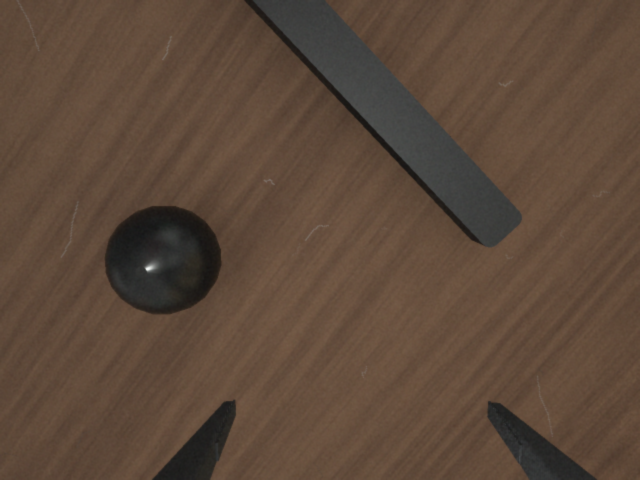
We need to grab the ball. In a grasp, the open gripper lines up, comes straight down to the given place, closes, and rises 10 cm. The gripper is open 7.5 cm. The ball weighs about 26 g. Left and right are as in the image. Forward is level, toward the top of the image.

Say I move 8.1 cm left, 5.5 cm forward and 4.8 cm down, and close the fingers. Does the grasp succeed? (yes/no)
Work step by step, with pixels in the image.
Open fingertips: [55, 210] and [243, 210]
Their height above the table: 2.1 cm
Way in: clear.
The fingers overlap it by 1.4 cm from their tips.
They only catch its edge, so the first finger pushes it aside.
Answer: no
